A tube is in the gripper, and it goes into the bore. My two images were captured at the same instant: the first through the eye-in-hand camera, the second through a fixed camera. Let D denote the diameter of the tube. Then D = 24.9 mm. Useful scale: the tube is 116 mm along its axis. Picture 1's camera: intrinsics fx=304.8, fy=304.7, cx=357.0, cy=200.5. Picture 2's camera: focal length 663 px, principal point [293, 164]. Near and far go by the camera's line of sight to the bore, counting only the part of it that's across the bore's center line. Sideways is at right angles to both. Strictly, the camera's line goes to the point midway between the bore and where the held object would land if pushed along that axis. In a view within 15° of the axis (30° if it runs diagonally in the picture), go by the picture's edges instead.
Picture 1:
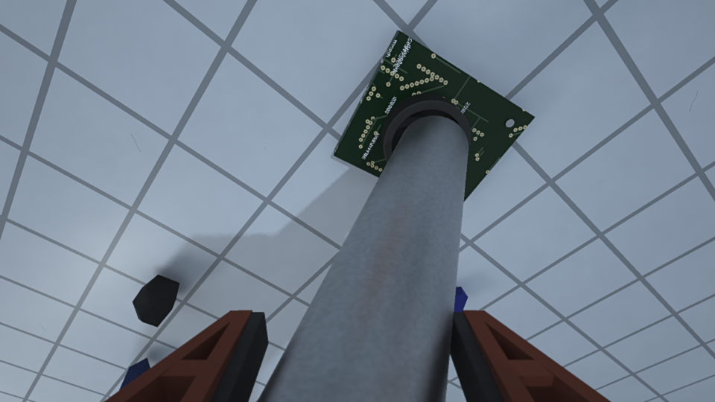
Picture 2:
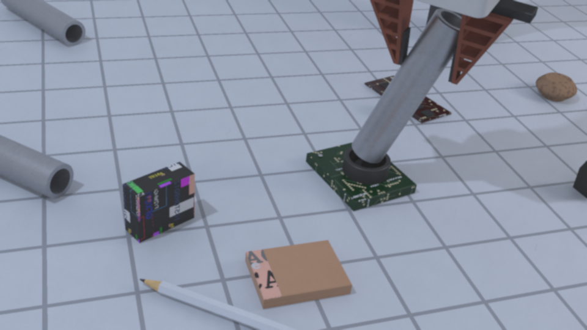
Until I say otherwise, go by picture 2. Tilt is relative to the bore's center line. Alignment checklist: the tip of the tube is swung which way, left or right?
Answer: left
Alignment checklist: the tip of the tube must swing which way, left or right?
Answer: right
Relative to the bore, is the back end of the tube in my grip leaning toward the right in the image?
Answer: Yes
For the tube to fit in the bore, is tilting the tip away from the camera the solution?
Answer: No
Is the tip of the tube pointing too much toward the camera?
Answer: No
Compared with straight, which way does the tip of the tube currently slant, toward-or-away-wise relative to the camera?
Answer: Away from the camera
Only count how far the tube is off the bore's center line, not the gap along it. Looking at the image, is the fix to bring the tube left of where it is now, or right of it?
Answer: The fix is to bring it right.
